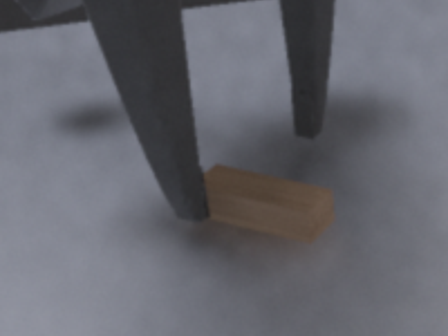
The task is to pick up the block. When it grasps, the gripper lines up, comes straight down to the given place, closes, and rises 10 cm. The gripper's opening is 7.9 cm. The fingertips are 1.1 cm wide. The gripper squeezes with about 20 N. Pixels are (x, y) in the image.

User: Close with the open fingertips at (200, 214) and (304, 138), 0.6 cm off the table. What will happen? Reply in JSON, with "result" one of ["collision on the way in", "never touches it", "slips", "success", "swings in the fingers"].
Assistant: {"result": "success"}
